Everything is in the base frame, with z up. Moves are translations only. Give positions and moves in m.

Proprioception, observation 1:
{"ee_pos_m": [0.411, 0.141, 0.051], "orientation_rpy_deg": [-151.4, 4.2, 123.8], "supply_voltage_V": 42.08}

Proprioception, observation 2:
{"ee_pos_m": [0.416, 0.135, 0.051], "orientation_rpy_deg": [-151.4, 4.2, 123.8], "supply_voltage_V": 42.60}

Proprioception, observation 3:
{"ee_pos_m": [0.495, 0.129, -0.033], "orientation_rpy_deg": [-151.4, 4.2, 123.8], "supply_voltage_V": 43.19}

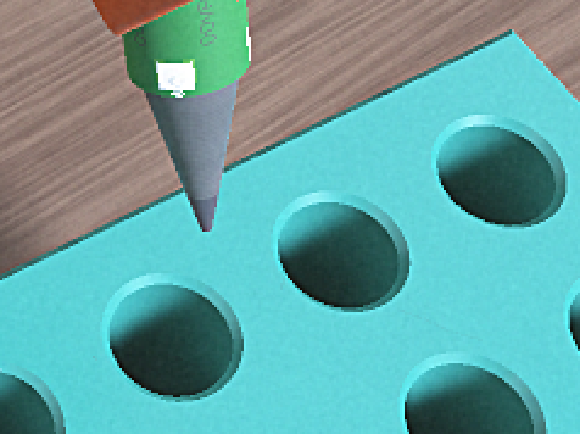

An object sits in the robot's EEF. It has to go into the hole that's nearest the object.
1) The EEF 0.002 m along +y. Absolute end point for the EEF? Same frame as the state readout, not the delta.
[0.495, 0.131, -0.033]

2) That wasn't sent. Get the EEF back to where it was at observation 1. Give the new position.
[0.411, 0.141, 0.051]

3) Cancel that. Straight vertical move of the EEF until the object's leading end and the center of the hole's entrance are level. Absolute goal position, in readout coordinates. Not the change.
[0.495, 0.129, -0.060]

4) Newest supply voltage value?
43.19 V
